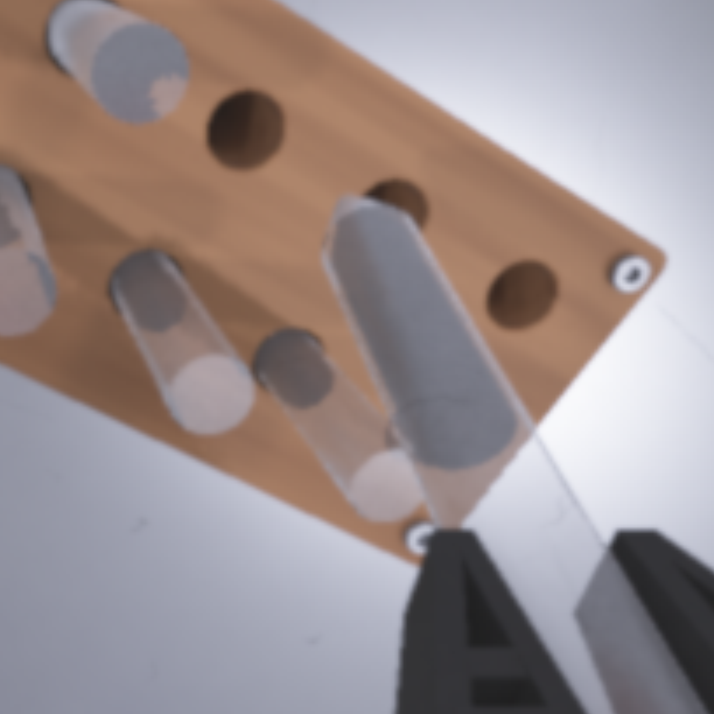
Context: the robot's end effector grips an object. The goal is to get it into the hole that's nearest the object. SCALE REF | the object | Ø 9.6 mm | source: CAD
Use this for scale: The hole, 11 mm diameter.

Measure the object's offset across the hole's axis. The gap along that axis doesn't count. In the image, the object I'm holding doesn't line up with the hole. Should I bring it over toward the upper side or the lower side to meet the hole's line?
upper

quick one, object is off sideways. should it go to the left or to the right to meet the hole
to the left

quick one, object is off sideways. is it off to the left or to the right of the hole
to the right

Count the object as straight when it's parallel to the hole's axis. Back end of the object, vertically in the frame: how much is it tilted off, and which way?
15°, down

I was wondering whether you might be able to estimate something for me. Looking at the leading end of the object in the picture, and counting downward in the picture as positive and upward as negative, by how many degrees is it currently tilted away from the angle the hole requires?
-15°

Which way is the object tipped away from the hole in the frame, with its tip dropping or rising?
rising

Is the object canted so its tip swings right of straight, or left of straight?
Right
